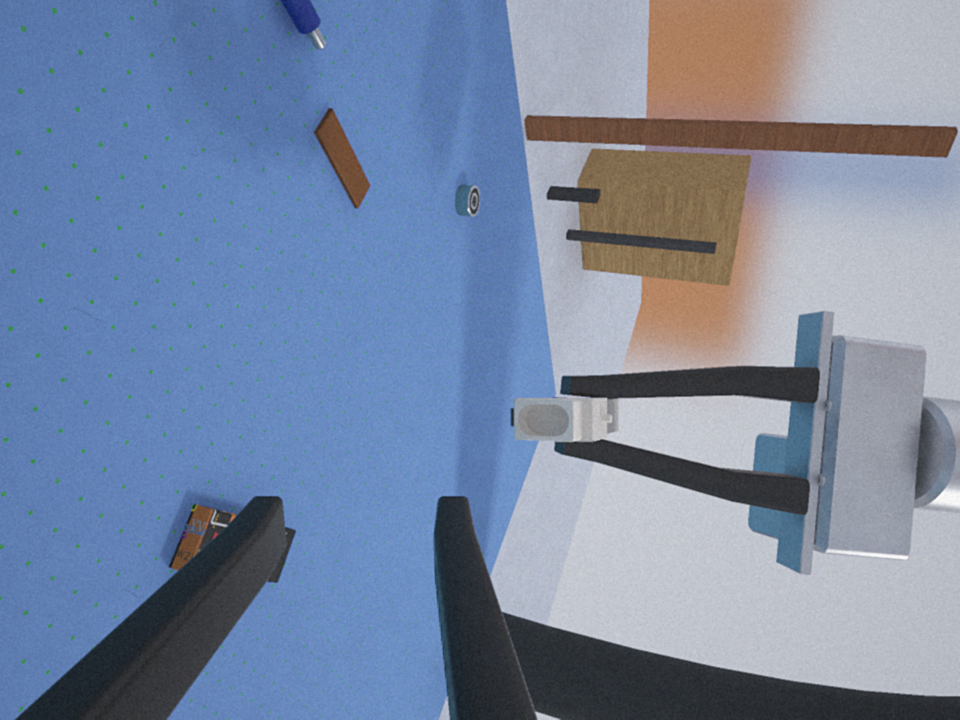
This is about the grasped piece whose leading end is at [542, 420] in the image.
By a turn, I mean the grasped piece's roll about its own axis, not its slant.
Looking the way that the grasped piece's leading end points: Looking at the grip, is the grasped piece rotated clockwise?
Yes

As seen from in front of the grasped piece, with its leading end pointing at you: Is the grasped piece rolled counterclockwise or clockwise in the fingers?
Counterclockwise

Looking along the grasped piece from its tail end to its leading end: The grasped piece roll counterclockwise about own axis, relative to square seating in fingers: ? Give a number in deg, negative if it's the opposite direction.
-5.9

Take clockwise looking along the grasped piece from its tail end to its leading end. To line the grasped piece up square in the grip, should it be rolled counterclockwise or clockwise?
Counterclockwise
